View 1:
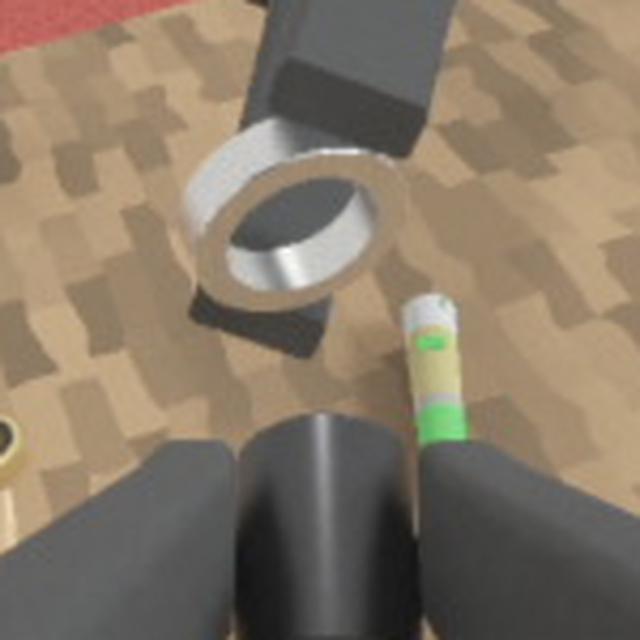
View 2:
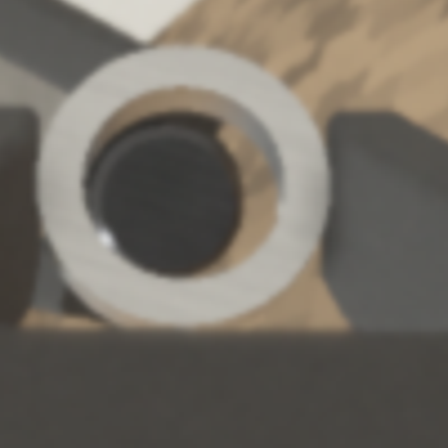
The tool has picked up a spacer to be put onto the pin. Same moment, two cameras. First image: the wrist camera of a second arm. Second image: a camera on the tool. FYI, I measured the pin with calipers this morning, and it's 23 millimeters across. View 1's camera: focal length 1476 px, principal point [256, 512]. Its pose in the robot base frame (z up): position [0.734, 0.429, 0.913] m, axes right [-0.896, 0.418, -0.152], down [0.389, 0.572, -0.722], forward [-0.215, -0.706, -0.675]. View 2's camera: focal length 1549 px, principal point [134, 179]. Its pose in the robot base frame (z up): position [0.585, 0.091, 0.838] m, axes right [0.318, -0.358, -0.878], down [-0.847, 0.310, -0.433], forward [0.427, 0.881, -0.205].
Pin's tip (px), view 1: [322, 460]

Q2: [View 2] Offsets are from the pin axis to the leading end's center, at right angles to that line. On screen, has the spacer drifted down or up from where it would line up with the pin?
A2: Up

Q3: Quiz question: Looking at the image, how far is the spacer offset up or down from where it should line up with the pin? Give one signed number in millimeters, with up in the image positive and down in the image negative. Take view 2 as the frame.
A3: +2 mm
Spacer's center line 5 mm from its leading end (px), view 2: [182, 189]
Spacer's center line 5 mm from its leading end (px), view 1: [292, 211]

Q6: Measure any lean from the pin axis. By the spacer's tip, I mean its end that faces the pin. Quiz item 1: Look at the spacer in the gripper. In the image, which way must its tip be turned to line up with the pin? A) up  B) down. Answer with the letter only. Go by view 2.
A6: A
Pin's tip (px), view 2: [167, 204]
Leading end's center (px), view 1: [302, 236]
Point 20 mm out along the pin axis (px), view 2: [172, 209]
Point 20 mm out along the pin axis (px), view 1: [318, 347]
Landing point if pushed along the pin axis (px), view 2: [168, 191]
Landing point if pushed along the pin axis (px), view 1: [309, 458]
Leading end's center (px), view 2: [180, 201]

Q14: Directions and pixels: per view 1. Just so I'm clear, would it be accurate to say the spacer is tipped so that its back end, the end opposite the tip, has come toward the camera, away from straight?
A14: Yes

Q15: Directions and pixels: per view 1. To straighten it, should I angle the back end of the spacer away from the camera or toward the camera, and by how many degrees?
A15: Away from the camera, 7 degrees
